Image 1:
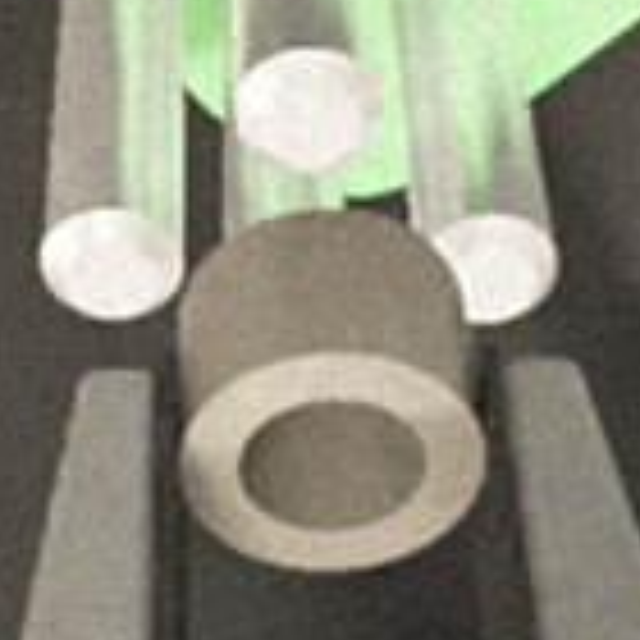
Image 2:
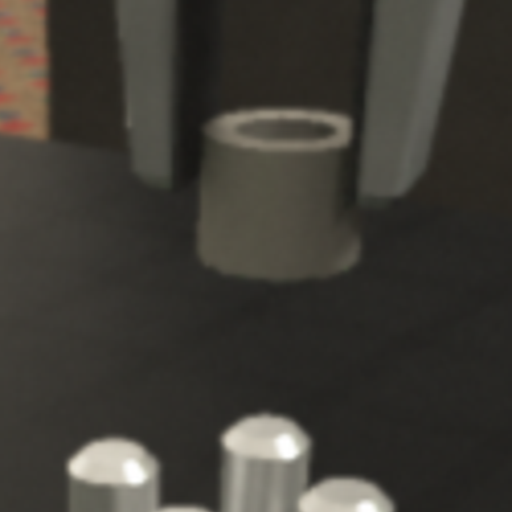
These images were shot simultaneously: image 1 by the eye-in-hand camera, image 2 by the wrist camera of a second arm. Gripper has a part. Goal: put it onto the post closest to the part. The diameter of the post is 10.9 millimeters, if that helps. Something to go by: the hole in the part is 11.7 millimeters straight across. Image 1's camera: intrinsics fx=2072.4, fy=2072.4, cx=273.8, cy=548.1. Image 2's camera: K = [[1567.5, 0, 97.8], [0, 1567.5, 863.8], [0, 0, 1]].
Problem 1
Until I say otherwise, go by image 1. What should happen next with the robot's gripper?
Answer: It's lined up and straight, so slide it straight on.
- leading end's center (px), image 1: (323, 318)
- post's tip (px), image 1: (311, 126)
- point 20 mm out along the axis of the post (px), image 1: (322, 307)
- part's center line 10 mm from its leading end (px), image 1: (329, 423)
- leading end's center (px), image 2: (278, 256)
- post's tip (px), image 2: (267, 427)
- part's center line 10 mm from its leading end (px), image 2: (283, 166)
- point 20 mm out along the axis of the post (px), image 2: (277, 265)
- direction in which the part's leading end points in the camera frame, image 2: [0.00, 0.79, 0.61]
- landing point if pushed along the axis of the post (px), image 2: (267, 427)
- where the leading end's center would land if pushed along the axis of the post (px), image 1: (311, 126)
